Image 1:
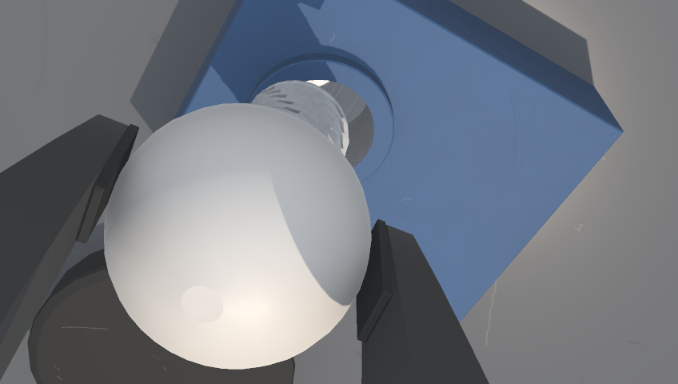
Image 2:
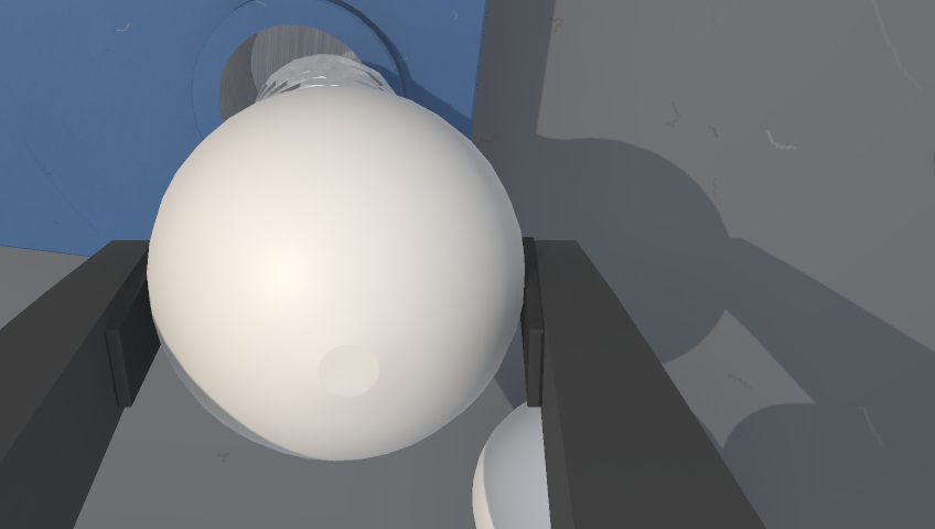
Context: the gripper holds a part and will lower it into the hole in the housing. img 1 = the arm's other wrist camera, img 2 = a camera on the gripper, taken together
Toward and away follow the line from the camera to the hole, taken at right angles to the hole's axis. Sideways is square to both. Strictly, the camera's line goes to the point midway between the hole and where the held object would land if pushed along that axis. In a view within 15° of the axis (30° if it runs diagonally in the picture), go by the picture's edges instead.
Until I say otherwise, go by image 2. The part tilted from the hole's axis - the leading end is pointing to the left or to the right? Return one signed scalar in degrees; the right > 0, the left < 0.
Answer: -11

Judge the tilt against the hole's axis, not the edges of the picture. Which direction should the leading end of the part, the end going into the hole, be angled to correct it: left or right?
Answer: right

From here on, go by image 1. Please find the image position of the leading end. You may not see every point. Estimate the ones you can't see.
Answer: [297, 129]

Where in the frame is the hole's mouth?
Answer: [319, 130]

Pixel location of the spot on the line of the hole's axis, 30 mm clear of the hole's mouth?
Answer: [317, 194]

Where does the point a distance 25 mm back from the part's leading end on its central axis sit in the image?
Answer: [275, 169]

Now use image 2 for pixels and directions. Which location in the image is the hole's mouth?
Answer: [296, 103]

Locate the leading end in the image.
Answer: [326, 124]

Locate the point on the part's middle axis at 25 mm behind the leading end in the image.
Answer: [331, 180]

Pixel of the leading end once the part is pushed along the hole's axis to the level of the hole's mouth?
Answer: [332, 112]

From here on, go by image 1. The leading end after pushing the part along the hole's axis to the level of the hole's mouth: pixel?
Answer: [298, 116]

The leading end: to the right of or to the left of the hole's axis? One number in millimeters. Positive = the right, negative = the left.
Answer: -5.3

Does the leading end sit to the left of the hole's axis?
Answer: yes

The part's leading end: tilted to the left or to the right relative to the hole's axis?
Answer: right
